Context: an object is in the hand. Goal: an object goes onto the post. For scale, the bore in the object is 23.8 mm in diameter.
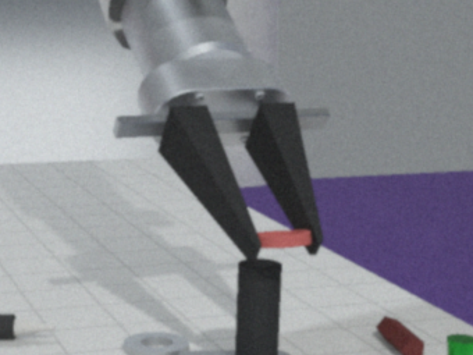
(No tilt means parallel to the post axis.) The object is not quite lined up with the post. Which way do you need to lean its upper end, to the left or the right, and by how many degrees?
To the right, 5°
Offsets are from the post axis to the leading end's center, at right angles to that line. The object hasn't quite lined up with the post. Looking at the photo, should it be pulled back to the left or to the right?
It should be pulled back to the left.
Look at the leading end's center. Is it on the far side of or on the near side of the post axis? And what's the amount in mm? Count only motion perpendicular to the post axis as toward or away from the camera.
Unclear from this view: somewhere between 21.0 mm to the near side and 9.0 mm to the near side. A closer look or another angle would help.
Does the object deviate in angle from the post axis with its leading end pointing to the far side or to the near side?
near side
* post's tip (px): (260, 263)
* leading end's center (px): (279, 245)
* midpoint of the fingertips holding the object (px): (286, 251)
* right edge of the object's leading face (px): (310, 243)
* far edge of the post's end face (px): (260, 258)
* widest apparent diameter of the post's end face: 44 px
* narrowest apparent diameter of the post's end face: 11 px
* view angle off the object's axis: 84°
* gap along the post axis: 14.2 mm
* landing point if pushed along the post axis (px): (278, 273)
